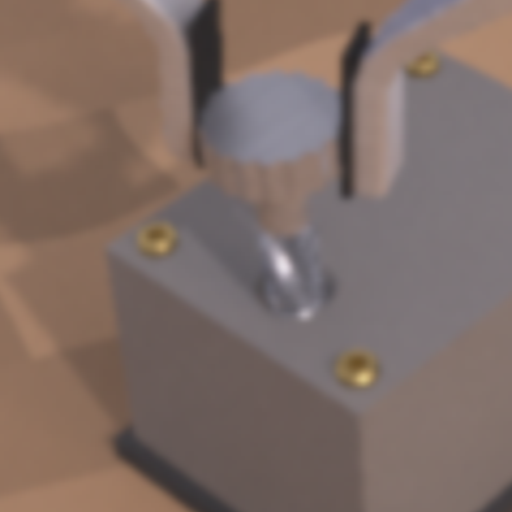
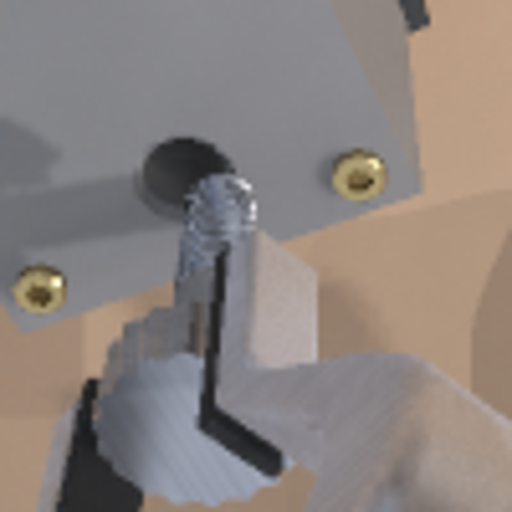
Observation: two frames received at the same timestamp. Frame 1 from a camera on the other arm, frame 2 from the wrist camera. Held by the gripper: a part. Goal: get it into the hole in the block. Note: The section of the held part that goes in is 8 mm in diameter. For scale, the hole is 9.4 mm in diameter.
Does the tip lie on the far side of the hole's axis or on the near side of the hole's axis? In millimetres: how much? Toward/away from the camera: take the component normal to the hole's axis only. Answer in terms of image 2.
far side, 0.8 mm
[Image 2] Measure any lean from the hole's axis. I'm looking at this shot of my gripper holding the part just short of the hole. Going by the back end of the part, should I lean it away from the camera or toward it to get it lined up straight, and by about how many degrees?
Toward the camera, 3°
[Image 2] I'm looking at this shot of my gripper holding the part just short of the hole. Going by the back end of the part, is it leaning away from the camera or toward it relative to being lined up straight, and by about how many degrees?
Away from the camera, 3°
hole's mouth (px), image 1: (295, 286)
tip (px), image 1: (296, 298)
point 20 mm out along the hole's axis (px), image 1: (287, 174)
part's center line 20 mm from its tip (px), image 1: (281, 187)
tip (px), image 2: (222, 200)
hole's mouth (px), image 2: (184, 179)
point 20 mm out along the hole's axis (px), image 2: (165, 301)
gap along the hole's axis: 1.9 mm
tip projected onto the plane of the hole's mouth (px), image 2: (223, 190)
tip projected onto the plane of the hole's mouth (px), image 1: (297, 308)
